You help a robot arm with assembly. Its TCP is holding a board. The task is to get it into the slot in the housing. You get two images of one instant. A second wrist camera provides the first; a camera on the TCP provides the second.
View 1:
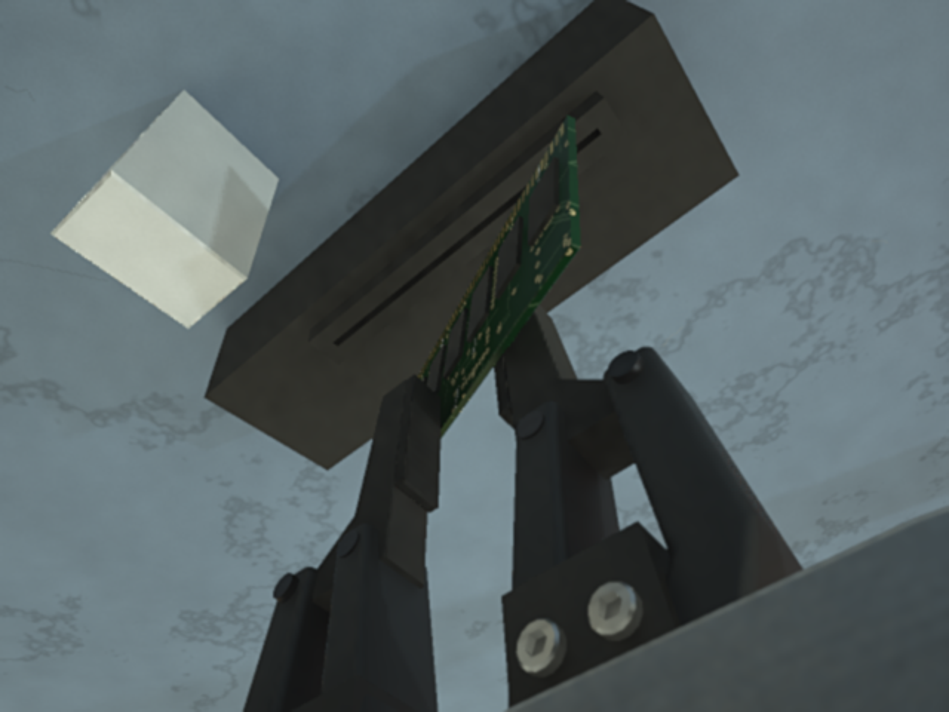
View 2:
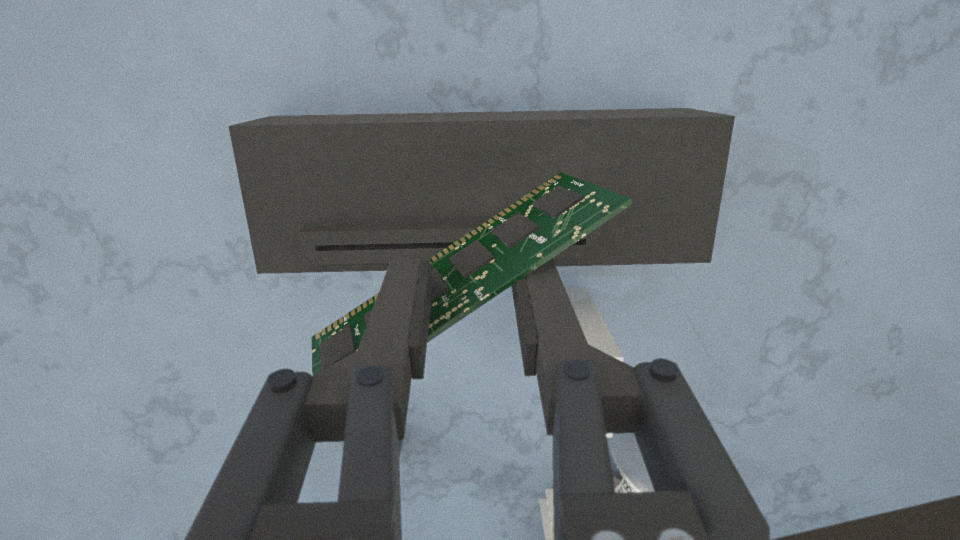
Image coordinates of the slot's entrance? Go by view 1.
(455, 247)
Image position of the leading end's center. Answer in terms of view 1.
(477, 277)
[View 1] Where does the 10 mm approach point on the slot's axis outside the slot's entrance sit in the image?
(459, 267)
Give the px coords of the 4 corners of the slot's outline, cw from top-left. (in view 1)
(337, 339), (591, 132), (595, 139), (342, 342)
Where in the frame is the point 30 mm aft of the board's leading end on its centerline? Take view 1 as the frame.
(465, 375)
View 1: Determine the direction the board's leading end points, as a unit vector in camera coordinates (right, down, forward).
[0.09, -0.76, 0.65]
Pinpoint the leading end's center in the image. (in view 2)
(439, 254)
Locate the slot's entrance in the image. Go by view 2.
(451, 245)
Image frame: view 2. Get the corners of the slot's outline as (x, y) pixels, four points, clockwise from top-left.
(320, 245), (580, 239), (580, 244), (321, 251)
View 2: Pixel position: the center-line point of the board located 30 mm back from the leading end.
(469, 292)
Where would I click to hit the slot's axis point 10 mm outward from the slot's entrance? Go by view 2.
(450, 255)
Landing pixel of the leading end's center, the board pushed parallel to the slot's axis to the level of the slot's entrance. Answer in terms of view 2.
(442, 238)
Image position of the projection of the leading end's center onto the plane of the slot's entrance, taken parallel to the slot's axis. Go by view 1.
(469, 246)
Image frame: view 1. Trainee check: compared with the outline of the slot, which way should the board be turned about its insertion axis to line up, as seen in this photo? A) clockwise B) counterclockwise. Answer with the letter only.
A
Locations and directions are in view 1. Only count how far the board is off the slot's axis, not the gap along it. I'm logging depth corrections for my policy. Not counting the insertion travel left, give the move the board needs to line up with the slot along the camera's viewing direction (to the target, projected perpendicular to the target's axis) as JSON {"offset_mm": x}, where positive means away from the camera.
{"offset_mm": -0.8}
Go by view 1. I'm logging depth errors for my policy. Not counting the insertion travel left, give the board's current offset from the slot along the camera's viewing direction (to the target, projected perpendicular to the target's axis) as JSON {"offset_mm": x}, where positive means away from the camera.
{"offset_mm": 0.8}
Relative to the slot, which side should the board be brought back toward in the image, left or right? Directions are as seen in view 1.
Left
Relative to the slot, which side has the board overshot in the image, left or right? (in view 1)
Right
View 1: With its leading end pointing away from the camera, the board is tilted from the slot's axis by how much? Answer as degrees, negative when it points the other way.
-8
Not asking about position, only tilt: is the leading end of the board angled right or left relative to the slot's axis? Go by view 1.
right
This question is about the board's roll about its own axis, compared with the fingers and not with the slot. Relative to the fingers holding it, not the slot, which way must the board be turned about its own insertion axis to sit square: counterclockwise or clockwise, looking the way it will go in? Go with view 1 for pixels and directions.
Clockwise
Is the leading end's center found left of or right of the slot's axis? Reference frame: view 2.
left
